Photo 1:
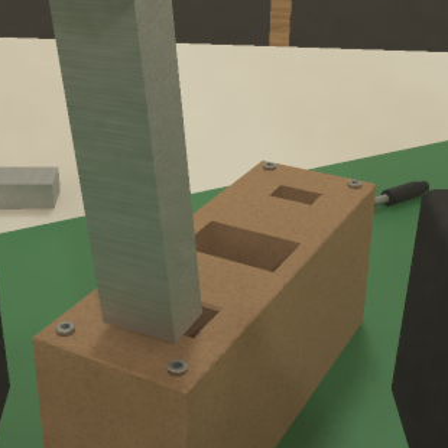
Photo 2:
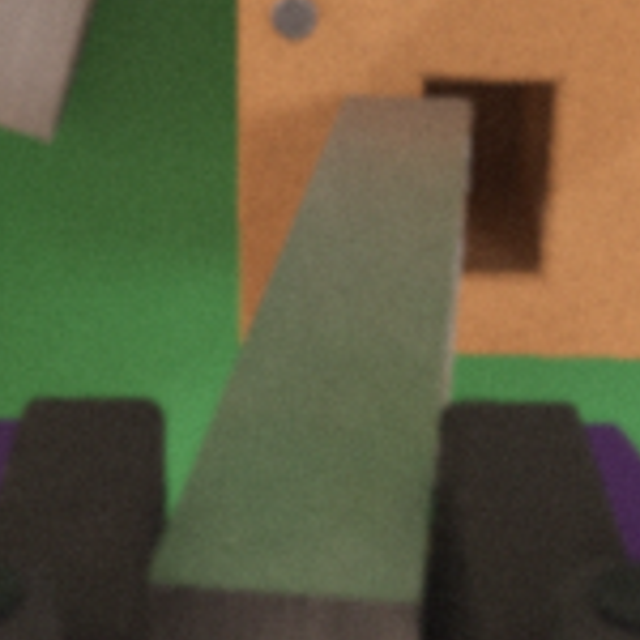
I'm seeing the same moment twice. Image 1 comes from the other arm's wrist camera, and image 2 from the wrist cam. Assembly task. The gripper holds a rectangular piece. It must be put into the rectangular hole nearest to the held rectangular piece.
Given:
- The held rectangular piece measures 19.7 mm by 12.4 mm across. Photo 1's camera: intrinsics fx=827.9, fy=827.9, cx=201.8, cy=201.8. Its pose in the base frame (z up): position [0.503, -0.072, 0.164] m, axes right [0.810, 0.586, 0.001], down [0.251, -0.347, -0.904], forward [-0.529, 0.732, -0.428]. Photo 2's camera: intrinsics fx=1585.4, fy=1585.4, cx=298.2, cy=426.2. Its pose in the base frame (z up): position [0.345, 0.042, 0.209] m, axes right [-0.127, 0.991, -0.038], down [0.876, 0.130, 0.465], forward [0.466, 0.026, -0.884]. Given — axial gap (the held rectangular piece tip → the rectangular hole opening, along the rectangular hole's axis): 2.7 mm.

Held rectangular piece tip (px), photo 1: (152, 317)
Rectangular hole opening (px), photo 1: (169, 310)
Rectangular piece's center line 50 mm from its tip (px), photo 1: (126, 120)
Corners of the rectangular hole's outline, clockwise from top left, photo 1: (118, 312), (148, 287), (219, 308), (192, 335)
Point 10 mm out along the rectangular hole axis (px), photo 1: (168, 274)
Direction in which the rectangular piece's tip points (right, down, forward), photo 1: [0.08, 0.88, 0.47]
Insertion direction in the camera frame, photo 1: [0.00, 0.90, 0.43]
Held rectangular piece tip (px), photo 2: (404, 193)
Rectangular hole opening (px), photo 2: (483, 181)
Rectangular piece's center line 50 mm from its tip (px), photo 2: (360, 393)
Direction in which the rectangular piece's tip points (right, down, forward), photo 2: [0.12, -0.42, 0.90]
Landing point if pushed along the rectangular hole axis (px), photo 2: (403, 185)
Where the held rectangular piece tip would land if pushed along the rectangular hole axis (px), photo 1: (153, 327)
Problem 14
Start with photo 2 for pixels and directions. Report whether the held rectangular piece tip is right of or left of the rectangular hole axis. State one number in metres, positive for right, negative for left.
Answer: -0.0081
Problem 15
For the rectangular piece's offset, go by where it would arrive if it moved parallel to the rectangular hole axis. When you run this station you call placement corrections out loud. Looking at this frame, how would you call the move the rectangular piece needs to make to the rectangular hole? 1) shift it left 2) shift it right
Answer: 2
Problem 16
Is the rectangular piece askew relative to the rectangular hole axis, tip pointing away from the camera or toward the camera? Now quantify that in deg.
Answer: Away, 3°
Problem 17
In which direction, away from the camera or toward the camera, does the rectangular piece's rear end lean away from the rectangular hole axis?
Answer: Toward
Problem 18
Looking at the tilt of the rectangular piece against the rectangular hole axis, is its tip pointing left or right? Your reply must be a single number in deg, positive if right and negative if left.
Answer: 4
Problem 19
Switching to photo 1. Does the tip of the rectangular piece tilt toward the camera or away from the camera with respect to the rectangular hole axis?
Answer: Away
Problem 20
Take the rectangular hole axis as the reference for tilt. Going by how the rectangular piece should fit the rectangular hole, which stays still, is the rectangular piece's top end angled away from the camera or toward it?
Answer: The top end is angled 3 degrees toward the camera.
